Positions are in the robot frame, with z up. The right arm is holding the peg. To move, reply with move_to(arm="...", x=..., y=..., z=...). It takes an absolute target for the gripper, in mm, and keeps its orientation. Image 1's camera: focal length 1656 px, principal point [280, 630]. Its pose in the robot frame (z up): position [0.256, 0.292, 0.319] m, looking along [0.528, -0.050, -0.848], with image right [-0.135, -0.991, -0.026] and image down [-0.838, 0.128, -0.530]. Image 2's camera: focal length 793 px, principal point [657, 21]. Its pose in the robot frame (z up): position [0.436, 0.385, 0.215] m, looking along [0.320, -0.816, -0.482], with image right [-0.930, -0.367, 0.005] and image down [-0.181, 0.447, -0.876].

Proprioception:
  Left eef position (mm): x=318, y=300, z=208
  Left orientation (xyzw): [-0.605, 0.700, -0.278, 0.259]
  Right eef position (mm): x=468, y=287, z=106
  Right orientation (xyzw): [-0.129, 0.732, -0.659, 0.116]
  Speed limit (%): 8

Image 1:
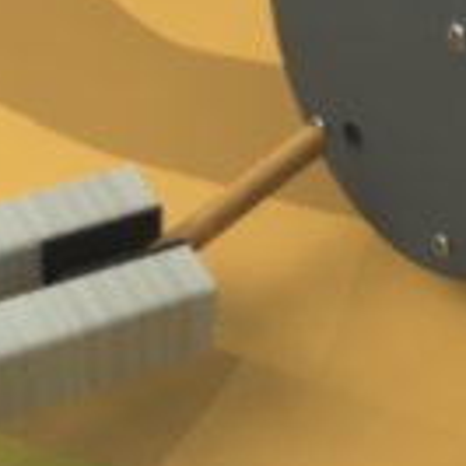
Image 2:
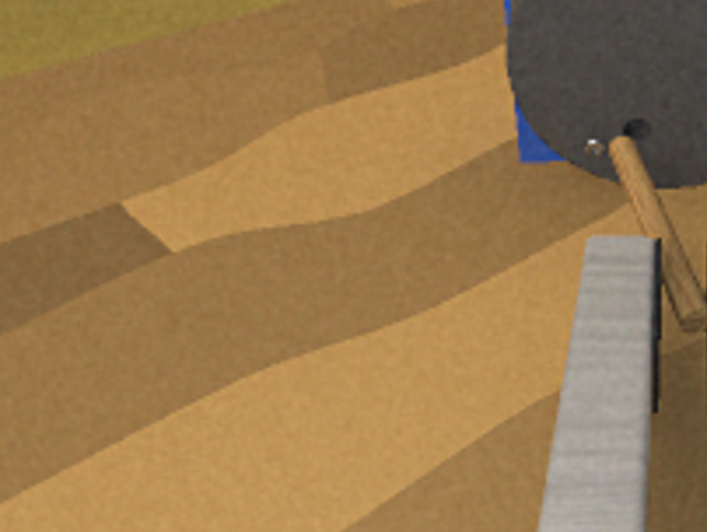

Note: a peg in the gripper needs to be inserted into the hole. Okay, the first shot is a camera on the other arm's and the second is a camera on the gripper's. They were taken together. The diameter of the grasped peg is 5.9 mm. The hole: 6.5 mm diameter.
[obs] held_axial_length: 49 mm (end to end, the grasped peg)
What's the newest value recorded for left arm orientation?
[-0.605, 0.700, -0.278, 0.259]
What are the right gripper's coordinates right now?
x=468, y=287, z=106
